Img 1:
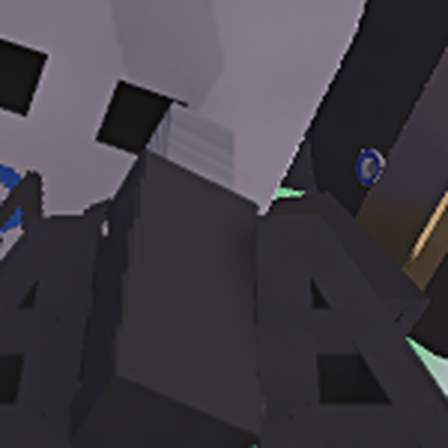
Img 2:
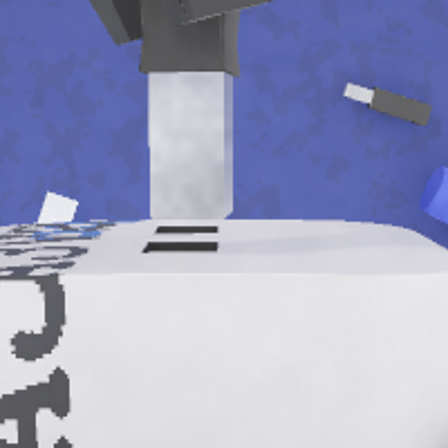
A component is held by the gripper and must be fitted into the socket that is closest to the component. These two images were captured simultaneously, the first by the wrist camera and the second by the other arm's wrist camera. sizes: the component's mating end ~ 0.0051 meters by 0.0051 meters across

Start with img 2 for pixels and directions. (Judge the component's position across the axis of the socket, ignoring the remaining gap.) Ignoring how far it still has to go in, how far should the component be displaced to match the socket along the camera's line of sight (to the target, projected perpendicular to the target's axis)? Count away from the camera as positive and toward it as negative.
+4 mm

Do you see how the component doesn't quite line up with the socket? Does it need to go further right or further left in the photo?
It needs to go further left.

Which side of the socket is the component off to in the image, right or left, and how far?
Right, 1 mm
